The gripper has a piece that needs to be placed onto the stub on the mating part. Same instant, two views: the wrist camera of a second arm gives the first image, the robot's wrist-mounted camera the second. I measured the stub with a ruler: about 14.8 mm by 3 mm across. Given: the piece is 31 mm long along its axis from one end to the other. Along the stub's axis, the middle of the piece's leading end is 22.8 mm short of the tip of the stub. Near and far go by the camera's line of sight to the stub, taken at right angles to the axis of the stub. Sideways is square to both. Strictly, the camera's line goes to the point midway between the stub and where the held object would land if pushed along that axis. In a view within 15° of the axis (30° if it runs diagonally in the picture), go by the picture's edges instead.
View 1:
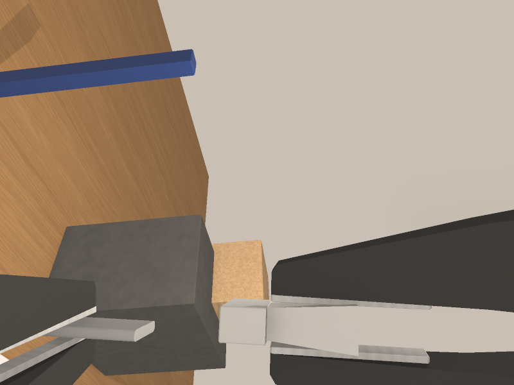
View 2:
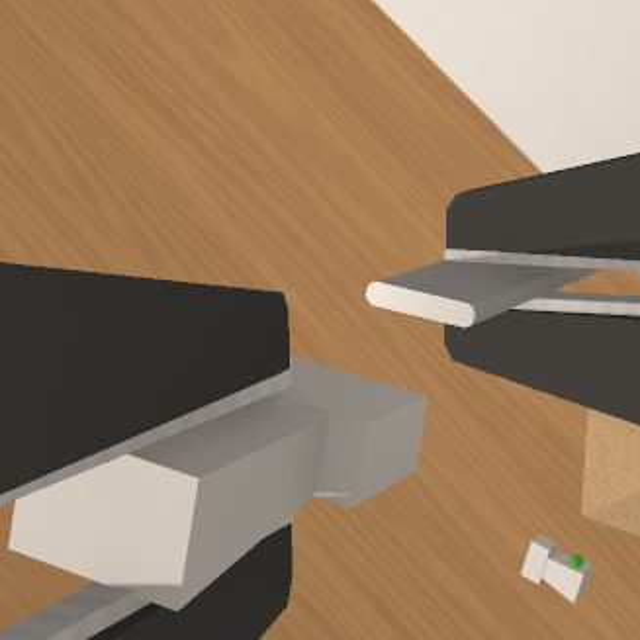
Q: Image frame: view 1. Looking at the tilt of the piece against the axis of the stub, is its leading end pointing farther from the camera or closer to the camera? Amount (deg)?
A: closer, 1 degree

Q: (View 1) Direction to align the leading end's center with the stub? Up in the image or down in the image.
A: down

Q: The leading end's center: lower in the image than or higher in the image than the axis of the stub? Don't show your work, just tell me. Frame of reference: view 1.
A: higher

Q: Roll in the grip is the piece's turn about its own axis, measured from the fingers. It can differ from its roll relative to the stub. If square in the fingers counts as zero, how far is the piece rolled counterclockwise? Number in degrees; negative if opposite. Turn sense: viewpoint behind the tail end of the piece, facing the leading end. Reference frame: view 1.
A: -12

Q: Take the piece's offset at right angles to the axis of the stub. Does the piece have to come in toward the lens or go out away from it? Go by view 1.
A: out

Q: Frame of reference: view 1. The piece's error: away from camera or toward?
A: Toward the camera.

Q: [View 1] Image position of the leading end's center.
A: [226, 318]

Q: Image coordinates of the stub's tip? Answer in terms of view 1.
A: [145, 330]

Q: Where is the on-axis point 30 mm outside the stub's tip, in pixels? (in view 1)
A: [256, 337]

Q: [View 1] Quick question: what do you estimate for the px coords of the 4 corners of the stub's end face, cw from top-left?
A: [134, 330], [155, 320], [154, 331], [133, 342]

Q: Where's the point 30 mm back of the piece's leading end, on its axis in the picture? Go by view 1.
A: [348, 324]

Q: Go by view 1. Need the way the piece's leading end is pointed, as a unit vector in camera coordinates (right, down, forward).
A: [-0.99, -0.02, 0.10]

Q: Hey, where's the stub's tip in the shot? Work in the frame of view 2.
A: [419, 304]

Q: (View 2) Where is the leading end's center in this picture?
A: [339, 408]

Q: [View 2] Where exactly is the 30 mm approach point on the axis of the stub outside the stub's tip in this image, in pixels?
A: [256, 363]

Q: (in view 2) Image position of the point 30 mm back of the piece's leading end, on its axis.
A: [112, 509]

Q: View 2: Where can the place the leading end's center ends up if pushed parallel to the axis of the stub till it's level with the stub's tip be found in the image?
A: [452, 356]

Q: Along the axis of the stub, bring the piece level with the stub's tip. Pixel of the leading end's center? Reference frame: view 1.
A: [138, 313]
